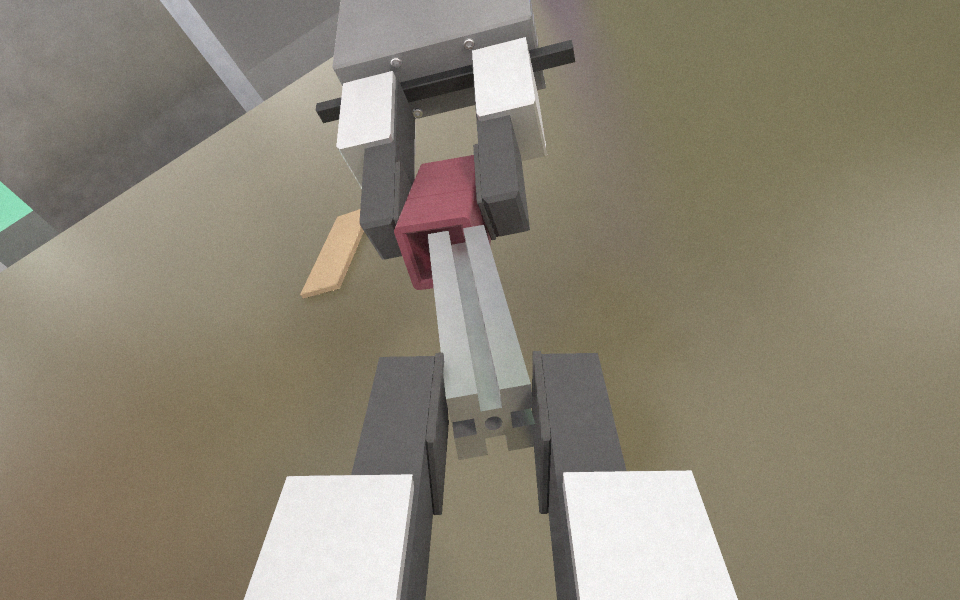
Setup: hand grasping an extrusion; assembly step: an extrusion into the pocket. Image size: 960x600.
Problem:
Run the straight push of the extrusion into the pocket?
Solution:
No. Swing the extrusion's rear end 10.7° left and 8.8° farther from the camera, pivoting on its tip. Twist it 5.7° counterclockwise, as seen from its rear end. Shift the extrusion 0.7 cm left and 0.6 cm farther from the camera. Then guide it straight in.
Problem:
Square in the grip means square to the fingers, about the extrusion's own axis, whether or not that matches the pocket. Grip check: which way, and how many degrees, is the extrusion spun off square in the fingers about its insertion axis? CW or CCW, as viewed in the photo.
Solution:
CCW 5.5°
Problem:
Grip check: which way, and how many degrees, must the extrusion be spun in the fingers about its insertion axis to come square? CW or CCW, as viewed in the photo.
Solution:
CW 5.5°
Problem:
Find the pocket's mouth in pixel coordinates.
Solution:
[440, 255]
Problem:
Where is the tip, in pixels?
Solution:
[459, 254]
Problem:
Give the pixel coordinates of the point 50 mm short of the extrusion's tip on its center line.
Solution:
[475, 331]
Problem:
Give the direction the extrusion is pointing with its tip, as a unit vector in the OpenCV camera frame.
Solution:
[-0.12, -0.51, 0.85]
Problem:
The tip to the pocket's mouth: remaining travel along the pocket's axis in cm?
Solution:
0.6 cm
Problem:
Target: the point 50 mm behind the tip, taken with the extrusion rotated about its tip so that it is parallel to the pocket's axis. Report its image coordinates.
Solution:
[438, 345]
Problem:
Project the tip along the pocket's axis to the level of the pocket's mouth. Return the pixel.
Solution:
[461, 246]
